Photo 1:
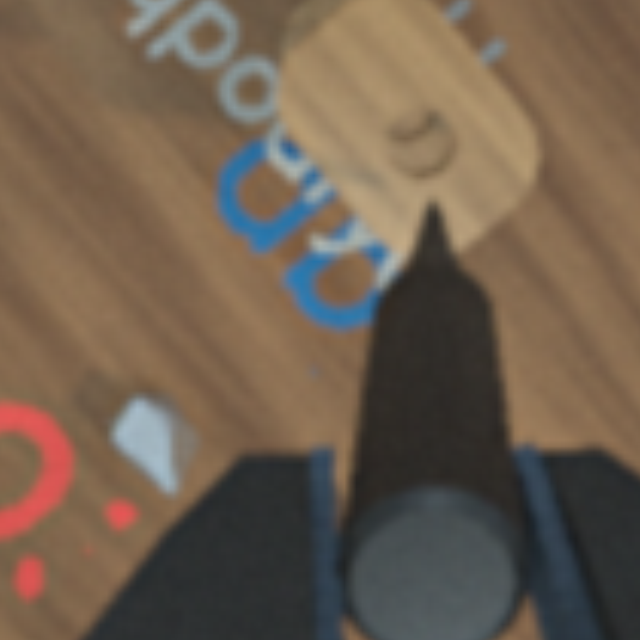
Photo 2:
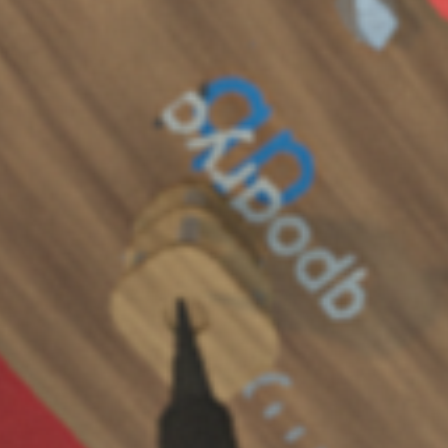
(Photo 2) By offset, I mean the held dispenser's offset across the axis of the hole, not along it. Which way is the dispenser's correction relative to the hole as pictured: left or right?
Right
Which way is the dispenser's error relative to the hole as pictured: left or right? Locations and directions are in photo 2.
Left
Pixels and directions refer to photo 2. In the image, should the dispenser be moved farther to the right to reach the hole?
Yes
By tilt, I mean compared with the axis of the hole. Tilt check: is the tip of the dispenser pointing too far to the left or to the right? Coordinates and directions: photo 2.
left
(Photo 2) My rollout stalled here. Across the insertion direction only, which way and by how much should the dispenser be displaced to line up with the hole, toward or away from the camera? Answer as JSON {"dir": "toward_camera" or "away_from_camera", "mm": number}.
{"dir": "away_from_camera", "mm": 6.8}
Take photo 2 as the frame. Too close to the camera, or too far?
Too close.
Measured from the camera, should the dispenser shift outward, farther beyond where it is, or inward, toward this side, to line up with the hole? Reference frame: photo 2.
Outward
